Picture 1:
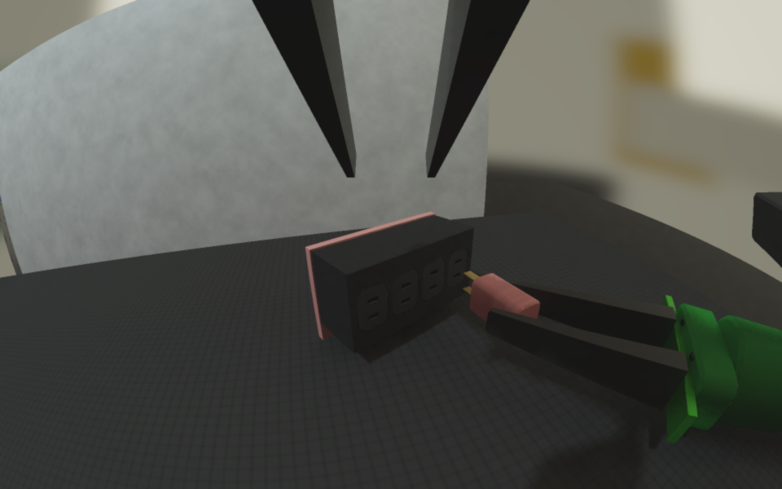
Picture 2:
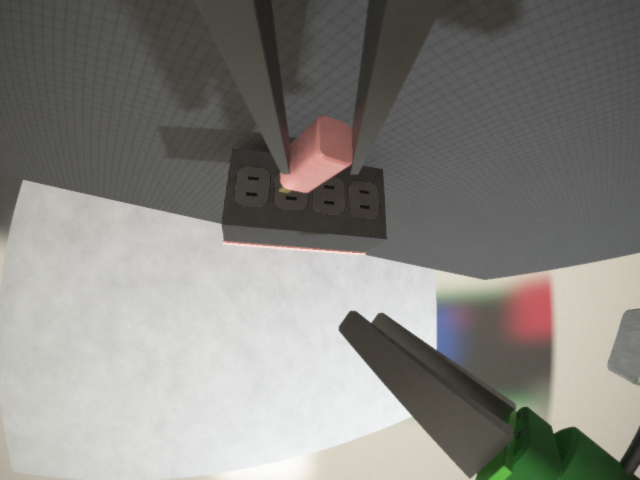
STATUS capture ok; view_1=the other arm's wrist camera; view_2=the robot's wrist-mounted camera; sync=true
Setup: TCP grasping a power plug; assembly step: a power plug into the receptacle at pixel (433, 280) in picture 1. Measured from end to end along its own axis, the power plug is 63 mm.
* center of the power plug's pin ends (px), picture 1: [465, 280]
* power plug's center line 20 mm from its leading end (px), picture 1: [483, 292]
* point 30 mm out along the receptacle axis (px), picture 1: [464, 295]
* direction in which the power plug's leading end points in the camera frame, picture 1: [-0.41, -0.32, 0.86]
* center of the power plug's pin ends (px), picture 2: [283, 182]
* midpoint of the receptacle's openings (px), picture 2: [291, 190]
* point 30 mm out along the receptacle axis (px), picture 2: [299, 171]
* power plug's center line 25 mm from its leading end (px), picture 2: [301, 167]
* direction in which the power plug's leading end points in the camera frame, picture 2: [-0.50, 0.19, 0.84]
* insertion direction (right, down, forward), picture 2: [-0.25, 0.24, 0.94]
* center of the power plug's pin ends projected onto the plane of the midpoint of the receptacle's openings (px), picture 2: [279, 196]
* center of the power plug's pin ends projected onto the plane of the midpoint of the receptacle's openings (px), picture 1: [441, 269]

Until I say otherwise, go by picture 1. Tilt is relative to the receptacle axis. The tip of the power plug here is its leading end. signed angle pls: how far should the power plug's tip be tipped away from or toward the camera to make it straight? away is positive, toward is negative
-14°

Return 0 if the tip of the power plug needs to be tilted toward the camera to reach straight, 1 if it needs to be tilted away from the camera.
0

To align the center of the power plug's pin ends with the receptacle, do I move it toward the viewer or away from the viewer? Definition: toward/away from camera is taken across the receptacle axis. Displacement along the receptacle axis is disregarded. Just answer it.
toward

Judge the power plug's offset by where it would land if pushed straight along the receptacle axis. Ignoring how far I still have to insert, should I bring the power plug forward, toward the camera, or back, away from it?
I should bring it forward.

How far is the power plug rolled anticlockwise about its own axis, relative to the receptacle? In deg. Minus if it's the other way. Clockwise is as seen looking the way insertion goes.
1
